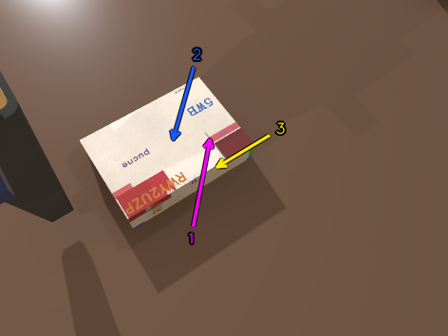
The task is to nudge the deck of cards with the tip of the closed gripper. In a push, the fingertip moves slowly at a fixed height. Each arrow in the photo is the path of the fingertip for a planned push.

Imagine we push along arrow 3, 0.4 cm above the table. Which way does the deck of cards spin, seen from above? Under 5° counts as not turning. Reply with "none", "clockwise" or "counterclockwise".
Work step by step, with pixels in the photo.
The push goes from (268, 135) to (217, 166).
In the photo, it goes mostly left.
The center of mass is at (167, 148). Projected to the push's height, it's at (168, 152).
The push's line passes below the center of mass.
Pushing left, below the center of mass, turns it clockwise.
Answer: clockwise
